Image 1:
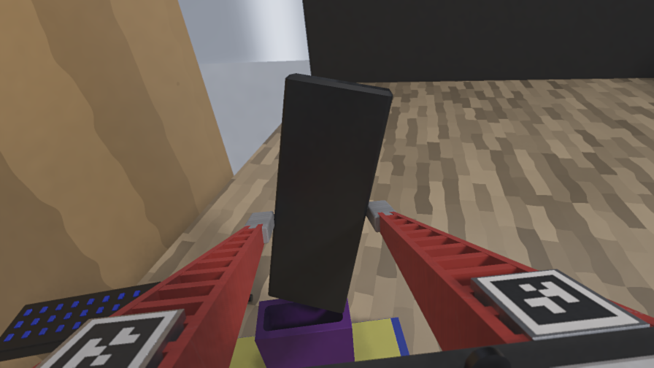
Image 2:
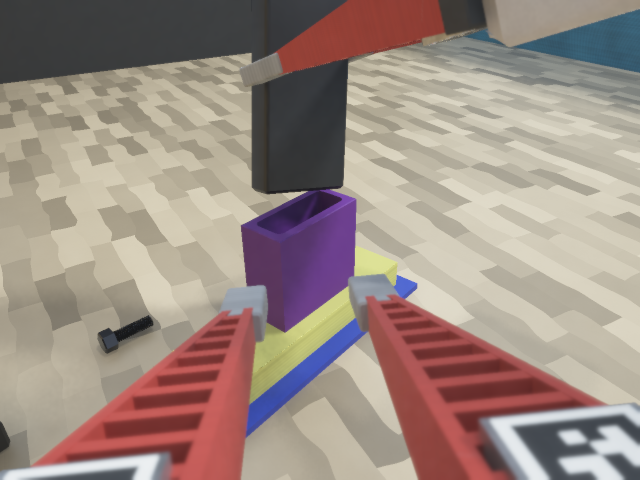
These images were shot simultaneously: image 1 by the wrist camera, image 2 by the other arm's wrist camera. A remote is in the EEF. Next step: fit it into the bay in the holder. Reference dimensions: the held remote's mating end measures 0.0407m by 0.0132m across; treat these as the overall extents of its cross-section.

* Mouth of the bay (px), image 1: (303, 313)
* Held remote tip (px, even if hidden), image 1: (307, 297)
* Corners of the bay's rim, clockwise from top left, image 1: (265, 306), (340, 296), (343, 321), (262, 331)
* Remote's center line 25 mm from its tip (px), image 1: (313, 260)
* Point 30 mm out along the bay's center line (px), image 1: (294, 277)
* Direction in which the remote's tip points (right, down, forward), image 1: [-0.14, 0.90, 0.41]
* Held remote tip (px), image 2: (298, 189)
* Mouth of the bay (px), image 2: (301, 210)
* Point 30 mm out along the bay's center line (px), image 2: (299, 144)
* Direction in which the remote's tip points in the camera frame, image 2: [-0.03, 0.97, 0.24]
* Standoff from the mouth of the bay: 7.6 mm
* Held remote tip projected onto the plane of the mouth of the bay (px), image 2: (299, 205)
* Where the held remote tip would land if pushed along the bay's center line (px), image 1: (309, 305)
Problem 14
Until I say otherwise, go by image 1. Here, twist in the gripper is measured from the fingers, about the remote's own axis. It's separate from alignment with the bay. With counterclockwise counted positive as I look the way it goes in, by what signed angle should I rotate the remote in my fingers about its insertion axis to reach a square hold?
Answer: 14°
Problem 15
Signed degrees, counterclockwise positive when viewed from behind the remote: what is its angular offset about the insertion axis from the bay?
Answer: -14
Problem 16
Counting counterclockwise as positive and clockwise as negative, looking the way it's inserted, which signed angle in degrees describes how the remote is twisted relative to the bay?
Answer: -14°
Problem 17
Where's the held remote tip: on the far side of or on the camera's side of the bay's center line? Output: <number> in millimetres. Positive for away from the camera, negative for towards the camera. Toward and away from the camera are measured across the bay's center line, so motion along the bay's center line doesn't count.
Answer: 3.4
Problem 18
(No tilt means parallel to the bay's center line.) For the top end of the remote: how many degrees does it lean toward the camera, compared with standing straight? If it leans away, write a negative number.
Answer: -7°
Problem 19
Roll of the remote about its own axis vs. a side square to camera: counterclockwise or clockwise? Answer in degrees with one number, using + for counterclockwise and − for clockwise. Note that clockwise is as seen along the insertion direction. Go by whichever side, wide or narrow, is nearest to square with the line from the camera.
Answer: -6
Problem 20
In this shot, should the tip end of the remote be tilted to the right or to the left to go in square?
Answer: It should be tilted to the right.
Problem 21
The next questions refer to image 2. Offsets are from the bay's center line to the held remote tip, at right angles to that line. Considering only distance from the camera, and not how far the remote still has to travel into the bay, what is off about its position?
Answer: It is too far from the camera
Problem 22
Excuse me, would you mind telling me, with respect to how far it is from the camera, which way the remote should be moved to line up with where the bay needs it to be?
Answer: Nearer the camera
